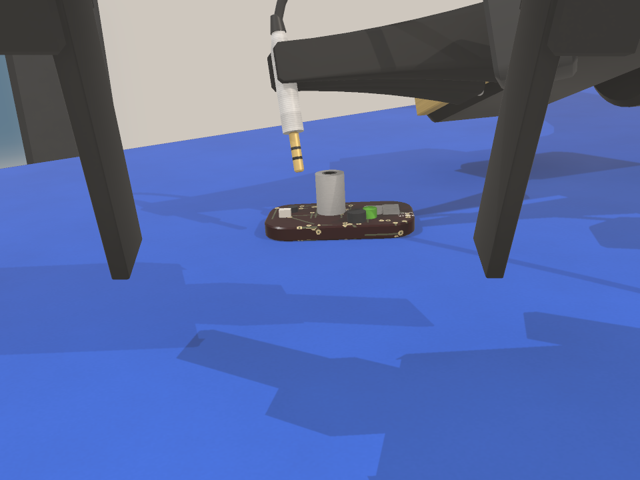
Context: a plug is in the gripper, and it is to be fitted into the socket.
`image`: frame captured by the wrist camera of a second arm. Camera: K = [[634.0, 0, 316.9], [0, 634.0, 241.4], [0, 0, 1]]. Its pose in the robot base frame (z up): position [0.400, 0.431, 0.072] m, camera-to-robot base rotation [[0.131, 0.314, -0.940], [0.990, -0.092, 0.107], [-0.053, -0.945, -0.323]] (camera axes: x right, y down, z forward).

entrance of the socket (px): (329, 172)
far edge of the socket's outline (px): (329, 171)
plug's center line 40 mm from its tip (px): (282, 58)
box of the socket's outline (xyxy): [324, 171, 334, 174]
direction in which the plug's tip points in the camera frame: [0.15, 0.99, 0.00]
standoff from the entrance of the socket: 4 mm
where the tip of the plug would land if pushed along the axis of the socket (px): (300, 183)
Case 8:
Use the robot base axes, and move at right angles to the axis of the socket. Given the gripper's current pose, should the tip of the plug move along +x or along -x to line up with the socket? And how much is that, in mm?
-x, 13 mm
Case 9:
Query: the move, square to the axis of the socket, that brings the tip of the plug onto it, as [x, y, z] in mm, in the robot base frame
[-12.9, 12.4, 0.0]
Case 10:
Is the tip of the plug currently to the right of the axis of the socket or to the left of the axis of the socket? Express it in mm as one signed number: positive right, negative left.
-11
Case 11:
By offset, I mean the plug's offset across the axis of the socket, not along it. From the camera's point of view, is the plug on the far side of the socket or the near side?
The near side
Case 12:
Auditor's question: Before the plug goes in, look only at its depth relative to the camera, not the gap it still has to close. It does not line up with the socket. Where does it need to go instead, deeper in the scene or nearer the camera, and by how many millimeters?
Deeper in the scene, 14 mm
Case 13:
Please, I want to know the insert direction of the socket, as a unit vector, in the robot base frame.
[0.00, 0.00, -1.00]
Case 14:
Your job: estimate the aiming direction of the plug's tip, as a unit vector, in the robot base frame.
[0.33, 0.06, -0.94]
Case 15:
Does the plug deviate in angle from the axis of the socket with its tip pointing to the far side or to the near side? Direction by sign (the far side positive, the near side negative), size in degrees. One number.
-19
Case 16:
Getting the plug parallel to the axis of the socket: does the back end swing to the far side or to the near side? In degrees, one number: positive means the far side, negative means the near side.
-19
